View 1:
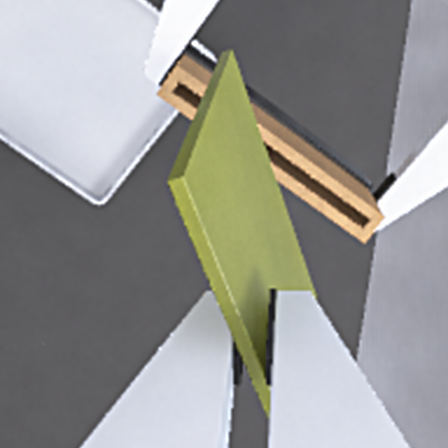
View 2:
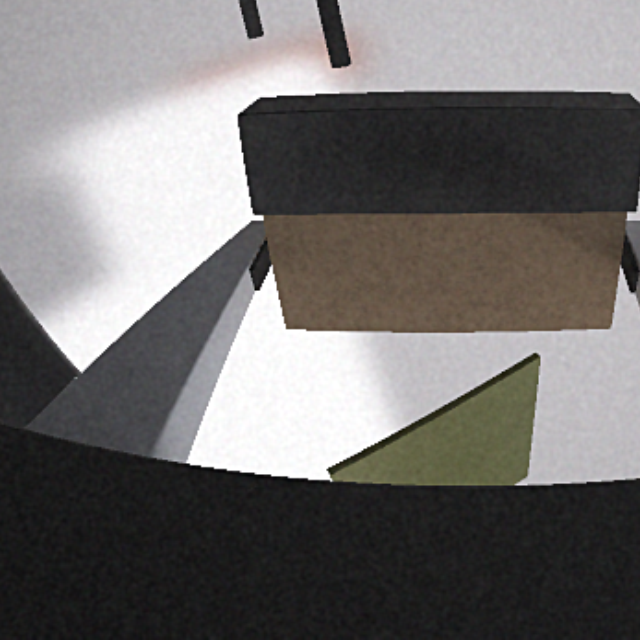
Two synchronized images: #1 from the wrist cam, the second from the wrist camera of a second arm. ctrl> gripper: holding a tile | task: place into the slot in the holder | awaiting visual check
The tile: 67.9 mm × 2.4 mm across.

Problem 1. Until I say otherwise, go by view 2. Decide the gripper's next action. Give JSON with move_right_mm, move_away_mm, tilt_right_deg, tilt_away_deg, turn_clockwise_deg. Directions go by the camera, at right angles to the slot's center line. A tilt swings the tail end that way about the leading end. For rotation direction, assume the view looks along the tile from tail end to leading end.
{"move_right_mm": 2.9, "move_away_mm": -0.2, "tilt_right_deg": -1, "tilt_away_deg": -9, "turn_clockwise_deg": -35}
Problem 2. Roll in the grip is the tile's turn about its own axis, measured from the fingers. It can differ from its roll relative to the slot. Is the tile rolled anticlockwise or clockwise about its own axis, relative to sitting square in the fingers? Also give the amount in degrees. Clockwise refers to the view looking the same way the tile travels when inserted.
16.8 degrees anticlockwise
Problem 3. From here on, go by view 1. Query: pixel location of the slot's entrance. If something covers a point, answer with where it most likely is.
[274, 157]
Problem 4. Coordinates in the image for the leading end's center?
[272, 181]
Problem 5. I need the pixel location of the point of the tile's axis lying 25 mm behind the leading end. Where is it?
[267, 228]
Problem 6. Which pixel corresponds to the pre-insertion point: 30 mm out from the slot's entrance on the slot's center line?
[281, 186]
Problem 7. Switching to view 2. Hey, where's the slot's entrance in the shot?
[447, 319]
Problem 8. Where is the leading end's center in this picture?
[440, 411]
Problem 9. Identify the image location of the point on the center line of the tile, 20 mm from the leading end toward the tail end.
[444, 449]
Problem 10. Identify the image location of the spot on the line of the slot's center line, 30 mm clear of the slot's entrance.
[451, 408]
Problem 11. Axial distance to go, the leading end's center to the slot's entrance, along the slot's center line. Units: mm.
31 mm
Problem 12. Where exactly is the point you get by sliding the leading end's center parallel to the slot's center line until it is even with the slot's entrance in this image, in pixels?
[434, 319]
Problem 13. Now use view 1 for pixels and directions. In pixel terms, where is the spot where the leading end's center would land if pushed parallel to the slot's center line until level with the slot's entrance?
[266, 151]
